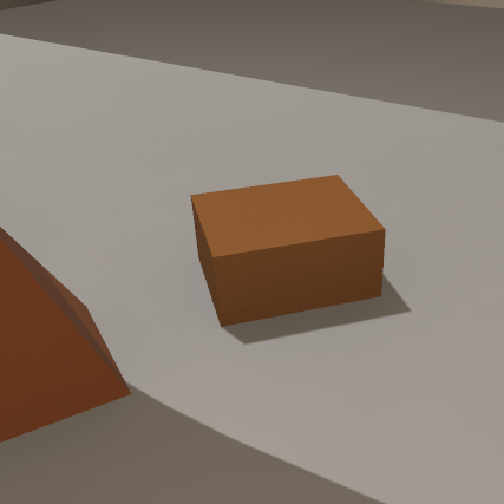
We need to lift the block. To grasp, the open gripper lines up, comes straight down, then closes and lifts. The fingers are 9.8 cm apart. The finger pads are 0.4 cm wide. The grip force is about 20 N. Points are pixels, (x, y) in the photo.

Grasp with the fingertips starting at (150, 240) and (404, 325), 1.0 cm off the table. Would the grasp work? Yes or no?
No
